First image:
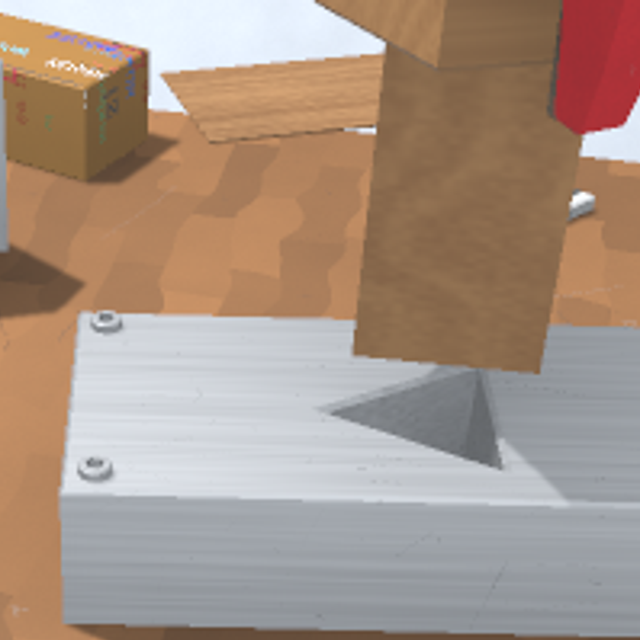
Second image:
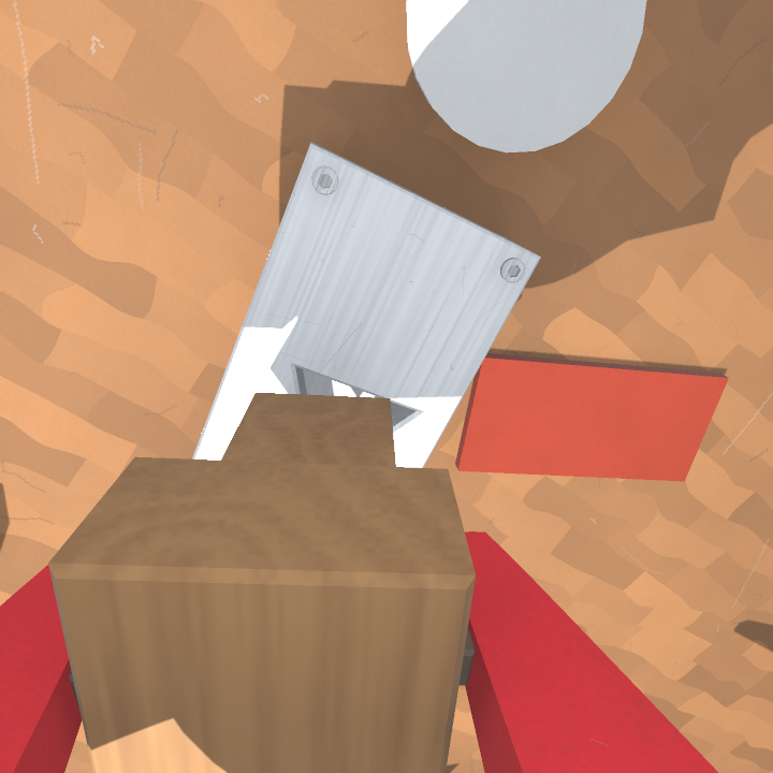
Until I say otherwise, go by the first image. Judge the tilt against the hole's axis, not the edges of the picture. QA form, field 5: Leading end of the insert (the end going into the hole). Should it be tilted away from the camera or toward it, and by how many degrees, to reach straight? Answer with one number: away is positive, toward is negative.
6.2°
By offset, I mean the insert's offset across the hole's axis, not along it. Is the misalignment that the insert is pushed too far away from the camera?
Yes
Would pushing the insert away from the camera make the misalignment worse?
Yes
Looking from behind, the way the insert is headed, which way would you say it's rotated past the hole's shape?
Counterclockwise.
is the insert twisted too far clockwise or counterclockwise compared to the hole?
counterclockwise
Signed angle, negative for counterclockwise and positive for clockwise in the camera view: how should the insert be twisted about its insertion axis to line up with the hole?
21.4°
